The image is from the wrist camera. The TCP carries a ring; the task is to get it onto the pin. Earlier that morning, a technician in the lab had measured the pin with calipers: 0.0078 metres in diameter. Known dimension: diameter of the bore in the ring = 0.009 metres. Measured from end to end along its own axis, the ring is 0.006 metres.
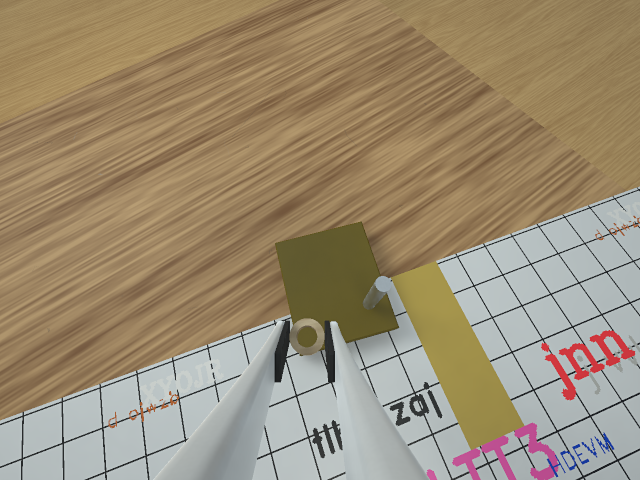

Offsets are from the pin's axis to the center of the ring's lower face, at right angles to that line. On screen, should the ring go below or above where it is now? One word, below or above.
above

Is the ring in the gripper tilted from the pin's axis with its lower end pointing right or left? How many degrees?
1° left

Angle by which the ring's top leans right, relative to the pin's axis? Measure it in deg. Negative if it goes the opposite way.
1

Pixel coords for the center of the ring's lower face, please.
(307, 337)

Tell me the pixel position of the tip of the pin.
(383, 283)

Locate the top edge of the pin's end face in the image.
(382, 276)

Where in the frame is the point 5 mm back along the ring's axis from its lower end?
(307, 336)

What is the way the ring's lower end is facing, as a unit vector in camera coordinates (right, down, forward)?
[0.00, 0.39, 0.92]

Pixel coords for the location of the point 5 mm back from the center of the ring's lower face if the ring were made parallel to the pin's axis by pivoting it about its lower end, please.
(306, 336)

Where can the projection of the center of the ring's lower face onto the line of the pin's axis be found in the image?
(383, 283)

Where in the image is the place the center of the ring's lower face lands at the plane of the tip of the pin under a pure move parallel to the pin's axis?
(307, 337)

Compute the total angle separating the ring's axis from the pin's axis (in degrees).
1
